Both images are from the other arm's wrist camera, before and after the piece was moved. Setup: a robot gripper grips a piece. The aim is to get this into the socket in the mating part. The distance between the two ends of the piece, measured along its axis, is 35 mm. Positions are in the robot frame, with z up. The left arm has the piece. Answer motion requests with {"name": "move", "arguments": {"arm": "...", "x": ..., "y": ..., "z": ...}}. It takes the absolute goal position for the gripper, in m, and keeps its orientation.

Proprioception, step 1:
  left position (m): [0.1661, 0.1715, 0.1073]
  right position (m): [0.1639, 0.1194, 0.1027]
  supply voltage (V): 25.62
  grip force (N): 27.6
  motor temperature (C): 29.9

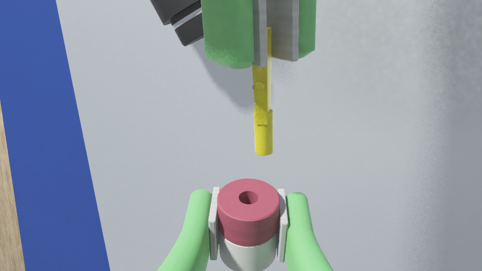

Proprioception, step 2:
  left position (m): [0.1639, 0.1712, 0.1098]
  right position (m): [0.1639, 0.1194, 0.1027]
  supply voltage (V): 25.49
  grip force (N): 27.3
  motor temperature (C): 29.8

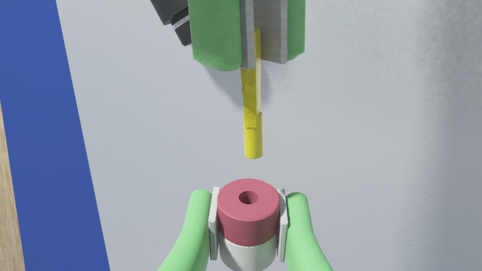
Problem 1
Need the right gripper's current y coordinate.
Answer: 0.1194
